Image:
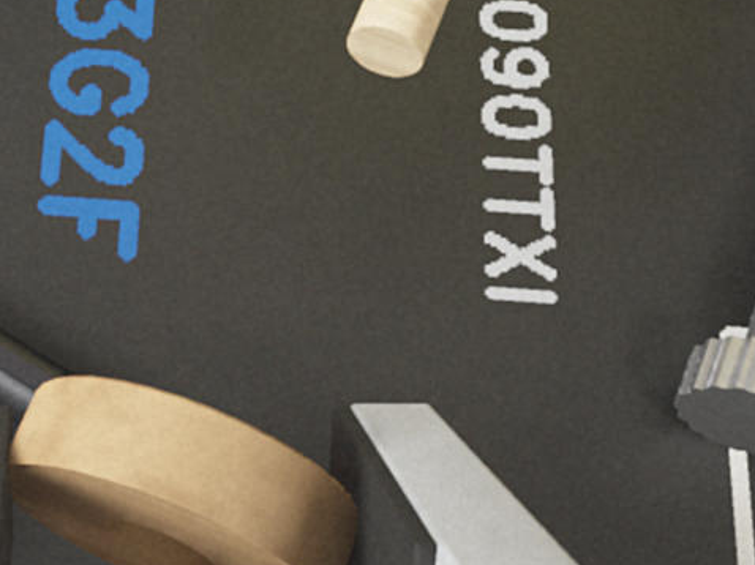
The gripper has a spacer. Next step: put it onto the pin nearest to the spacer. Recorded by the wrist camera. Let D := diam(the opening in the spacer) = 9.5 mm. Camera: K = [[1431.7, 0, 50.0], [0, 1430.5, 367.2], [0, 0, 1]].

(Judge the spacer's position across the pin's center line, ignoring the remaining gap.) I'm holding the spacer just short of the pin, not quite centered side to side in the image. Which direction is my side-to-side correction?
Rightward.
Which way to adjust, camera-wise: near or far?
Near.
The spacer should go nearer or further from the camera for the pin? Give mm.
Nearer, 3.9 mm.
